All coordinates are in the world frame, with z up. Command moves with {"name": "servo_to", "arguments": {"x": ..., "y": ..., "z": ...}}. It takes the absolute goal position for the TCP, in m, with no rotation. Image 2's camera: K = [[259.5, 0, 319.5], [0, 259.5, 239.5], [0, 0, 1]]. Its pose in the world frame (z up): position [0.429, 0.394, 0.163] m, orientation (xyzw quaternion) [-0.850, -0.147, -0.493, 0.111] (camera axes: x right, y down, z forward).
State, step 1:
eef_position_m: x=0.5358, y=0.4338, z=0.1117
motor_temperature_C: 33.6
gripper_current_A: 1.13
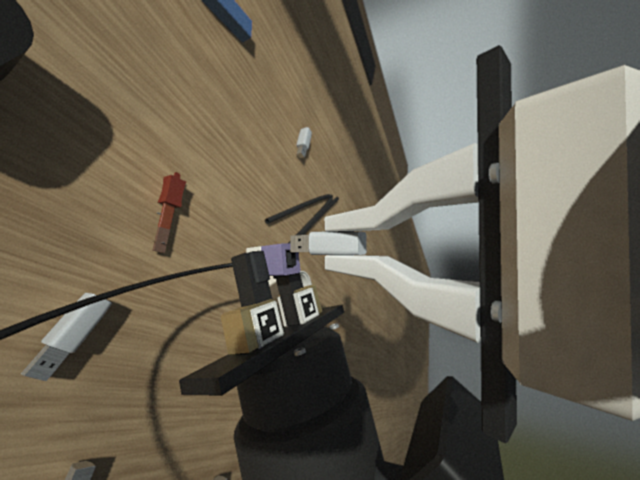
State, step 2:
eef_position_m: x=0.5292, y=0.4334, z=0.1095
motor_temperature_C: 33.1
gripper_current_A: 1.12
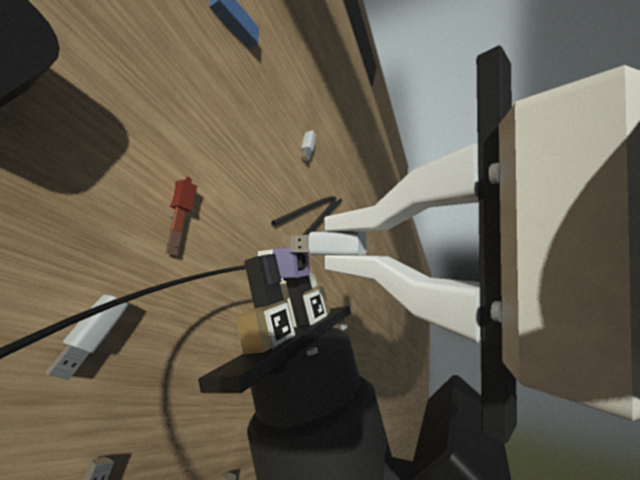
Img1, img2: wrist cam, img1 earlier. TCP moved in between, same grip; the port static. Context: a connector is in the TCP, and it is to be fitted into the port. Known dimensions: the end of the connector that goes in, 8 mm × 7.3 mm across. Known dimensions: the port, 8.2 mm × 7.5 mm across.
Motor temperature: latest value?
33.1 C
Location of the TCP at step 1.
x=0.5358, y=0.4338, z=0.1117
